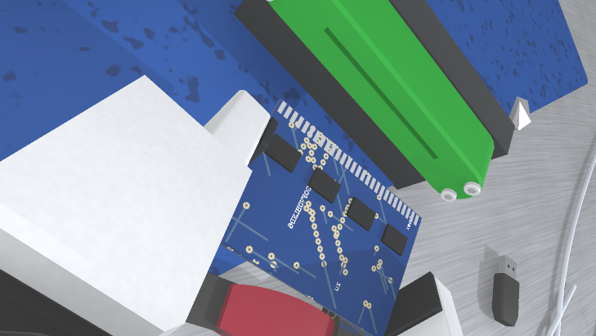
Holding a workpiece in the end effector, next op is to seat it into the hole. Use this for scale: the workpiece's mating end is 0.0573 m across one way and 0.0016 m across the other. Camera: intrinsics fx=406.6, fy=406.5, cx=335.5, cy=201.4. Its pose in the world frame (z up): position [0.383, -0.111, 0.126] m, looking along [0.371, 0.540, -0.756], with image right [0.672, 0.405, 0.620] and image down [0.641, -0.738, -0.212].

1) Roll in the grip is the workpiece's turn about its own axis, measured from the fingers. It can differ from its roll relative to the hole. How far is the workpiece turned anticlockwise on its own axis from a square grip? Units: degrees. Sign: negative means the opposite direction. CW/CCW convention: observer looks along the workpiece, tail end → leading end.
0
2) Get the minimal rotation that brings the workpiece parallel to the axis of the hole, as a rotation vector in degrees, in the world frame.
[-4, 0, -7]
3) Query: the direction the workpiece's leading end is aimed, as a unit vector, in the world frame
[-0.12, 0.99, 0.06]
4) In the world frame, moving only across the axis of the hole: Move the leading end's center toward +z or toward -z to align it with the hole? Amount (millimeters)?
-z, 1.7 mm
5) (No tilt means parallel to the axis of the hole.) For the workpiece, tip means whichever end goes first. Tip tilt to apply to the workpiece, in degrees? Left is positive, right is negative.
-4°
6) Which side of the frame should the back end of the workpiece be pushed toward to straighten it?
Left
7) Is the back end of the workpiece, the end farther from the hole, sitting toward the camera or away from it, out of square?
Away from it
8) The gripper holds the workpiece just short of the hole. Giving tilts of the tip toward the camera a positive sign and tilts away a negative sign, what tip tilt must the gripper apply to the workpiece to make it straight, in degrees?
-6°
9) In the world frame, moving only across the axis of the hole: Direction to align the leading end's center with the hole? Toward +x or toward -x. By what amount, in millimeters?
-x, 1.9 mm
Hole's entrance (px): (385, 98)
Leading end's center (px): (357, 164)
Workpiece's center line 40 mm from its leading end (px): (301, 292)
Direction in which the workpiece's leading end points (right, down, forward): [0.36, -0.82, 0.44]
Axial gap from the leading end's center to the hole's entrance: 30.4 mm
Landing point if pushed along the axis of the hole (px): (392, 100)
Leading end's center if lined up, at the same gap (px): (349, 162)
